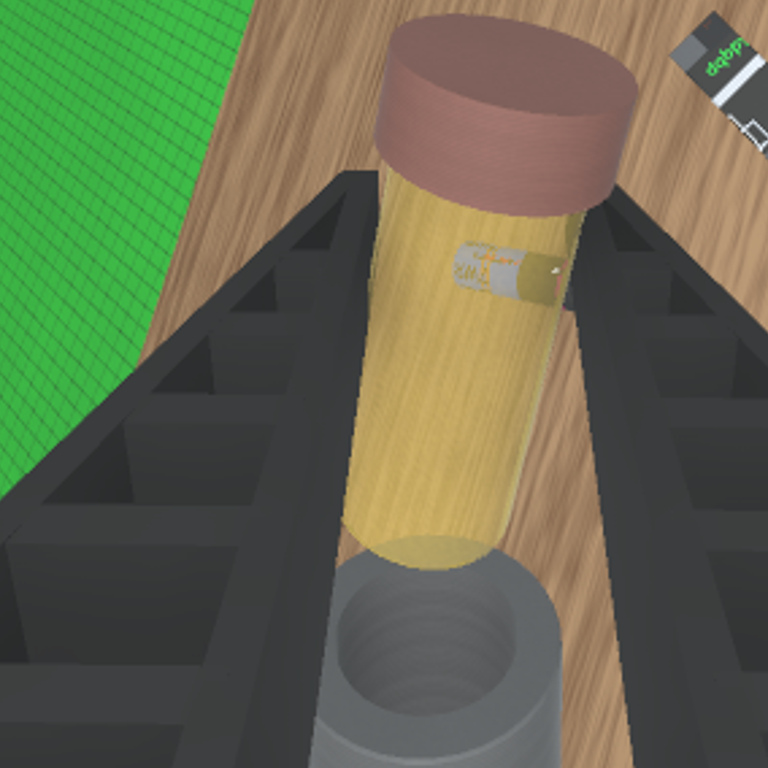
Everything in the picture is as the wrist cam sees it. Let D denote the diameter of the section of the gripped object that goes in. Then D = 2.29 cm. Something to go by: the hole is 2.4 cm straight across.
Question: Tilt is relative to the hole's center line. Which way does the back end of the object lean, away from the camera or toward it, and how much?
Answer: Toward the camera, 7 degrees.
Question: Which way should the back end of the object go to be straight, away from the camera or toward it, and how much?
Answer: Away from the camera, 7 degrees.
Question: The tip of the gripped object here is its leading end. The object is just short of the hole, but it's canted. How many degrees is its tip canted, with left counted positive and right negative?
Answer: +11°
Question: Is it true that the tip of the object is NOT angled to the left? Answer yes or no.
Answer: no
